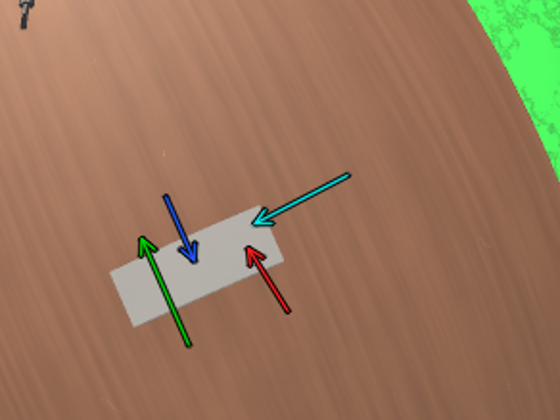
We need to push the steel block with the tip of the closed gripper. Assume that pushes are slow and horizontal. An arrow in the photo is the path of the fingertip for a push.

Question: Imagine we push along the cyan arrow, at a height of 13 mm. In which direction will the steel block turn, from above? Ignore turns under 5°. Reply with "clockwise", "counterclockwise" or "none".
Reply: none
